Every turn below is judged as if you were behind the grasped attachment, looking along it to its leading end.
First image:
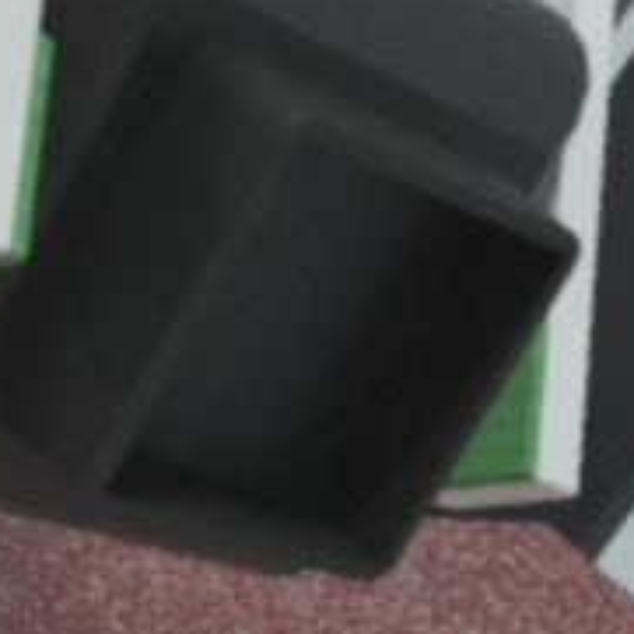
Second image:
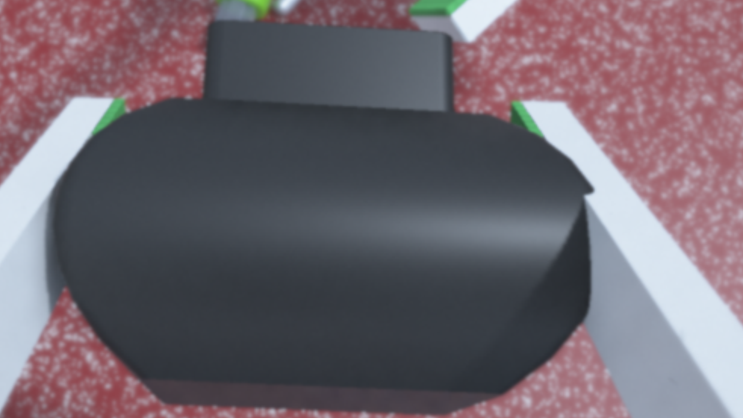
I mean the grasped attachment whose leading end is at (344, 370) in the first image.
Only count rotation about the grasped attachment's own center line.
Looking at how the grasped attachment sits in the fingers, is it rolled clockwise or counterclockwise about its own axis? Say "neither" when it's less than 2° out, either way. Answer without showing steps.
clockwise
